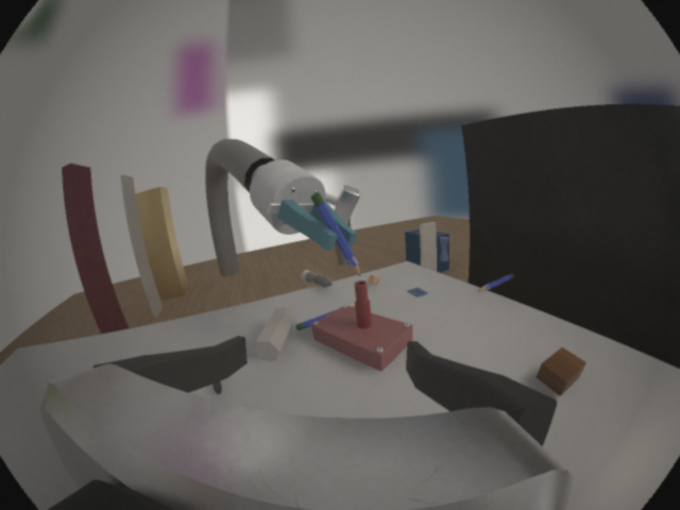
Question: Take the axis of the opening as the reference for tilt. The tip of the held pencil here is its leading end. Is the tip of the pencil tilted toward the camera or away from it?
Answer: away
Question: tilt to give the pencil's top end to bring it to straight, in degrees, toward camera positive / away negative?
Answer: -17°
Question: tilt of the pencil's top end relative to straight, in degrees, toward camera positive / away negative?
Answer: +17°
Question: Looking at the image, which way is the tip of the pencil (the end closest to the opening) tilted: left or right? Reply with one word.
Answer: right
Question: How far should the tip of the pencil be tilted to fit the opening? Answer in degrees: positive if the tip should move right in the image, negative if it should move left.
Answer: -19°
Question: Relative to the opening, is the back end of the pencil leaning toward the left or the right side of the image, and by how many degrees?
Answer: Toward the left side, 19 degrees
